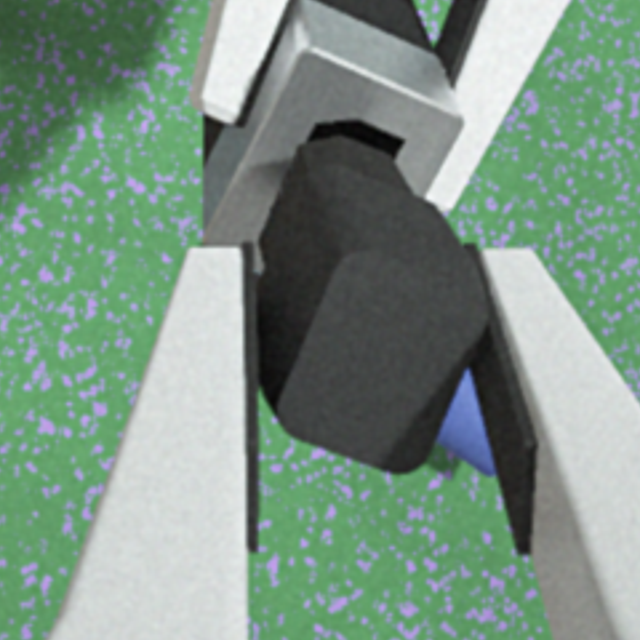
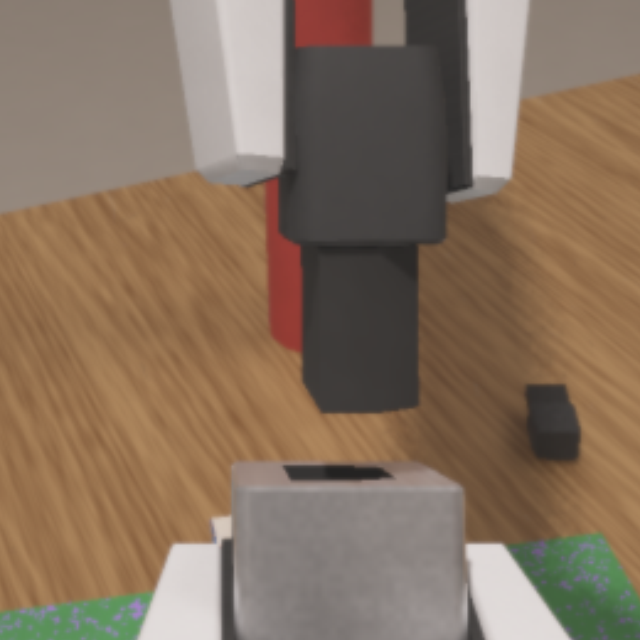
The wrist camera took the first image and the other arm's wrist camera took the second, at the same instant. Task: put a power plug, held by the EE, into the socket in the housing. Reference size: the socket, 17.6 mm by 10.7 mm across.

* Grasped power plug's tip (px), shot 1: [319, 208]
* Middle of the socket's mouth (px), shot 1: [332, 184]
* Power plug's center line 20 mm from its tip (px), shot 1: [350, 283]
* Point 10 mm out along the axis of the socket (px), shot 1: [340, 227]
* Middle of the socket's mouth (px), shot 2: [336, 472]
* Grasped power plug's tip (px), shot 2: [359, 397]
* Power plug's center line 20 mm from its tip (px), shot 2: [357, 208]
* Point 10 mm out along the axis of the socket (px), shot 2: [335, 375]
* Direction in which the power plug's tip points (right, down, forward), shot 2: [0.01, 1.00, 0.00]
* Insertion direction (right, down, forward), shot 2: [0.00, 0.99, -0.15]
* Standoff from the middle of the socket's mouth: 7.7 mm
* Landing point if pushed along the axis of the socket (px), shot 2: [360, 472]
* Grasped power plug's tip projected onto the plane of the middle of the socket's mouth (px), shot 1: [314, 176]
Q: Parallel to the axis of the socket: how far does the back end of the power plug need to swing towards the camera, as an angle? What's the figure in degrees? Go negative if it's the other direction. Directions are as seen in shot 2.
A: -8
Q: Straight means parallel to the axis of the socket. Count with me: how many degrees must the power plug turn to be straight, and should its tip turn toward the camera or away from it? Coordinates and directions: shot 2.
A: 8 degrees, toward the camera.
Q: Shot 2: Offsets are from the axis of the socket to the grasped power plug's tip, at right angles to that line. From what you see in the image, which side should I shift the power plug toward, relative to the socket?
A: The left
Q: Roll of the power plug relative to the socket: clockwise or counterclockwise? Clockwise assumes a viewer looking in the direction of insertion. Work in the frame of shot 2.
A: Counterclockwise
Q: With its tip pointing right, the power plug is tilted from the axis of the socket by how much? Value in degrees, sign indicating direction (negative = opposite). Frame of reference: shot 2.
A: 0
